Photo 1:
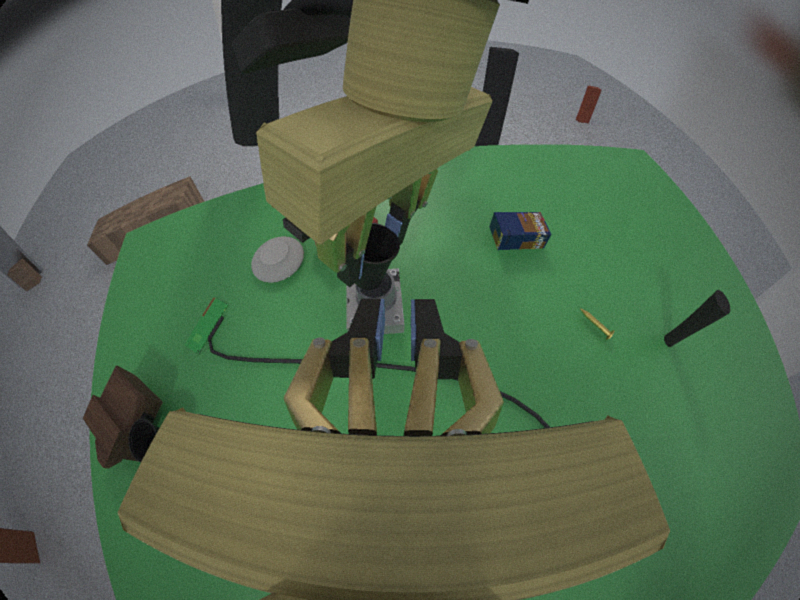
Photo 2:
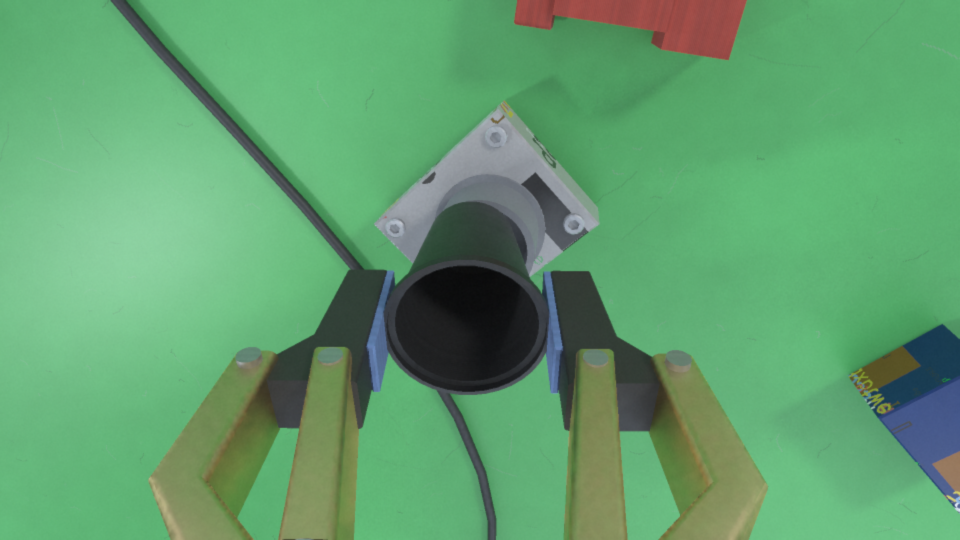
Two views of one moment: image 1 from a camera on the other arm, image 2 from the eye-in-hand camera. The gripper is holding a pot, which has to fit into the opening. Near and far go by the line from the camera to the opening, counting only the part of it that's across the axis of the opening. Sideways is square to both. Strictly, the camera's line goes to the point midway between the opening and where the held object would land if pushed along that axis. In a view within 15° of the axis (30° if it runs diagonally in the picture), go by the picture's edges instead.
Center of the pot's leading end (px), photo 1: x=367, y=277
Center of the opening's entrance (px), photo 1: x=374, y=283
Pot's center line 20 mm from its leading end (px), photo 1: x=370, y=261
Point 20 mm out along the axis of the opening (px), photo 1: x=372, y=268
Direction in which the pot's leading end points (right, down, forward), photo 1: [-0.19, 0.51, 0.84]
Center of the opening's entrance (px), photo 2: x=480, y=251
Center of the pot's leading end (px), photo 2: x=471, y=239
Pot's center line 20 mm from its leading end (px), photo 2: x=469, y=278
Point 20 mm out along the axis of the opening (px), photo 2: x=469, y=281
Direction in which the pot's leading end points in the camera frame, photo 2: [0.01, -0.52, 0.85]
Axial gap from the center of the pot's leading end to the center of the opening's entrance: 5.0 mm
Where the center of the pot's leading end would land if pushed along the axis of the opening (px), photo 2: x=474, y=233
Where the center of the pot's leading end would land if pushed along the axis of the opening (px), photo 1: x=368, y=280
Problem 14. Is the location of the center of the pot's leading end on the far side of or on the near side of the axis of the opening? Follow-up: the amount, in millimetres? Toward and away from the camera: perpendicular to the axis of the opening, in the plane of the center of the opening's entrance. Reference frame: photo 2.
4.5 mm to the near side
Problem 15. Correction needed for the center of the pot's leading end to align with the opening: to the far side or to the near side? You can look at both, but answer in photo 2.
Far side
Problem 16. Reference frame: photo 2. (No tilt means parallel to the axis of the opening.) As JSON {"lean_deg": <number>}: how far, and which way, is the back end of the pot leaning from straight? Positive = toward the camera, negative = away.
{"lean_deg": -4.0}
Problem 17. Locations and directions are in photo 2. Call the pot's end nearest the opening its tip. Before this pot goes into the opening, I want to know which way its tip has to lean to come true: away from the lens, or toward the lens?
Away from the lens
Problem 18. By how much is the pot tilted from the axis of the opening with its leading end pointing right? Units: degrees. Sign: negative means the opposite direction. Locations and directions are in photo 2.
-9.7
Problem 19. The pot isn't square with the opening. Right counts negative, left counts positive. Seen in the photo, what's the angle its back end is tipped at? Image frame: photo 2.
-9.7°
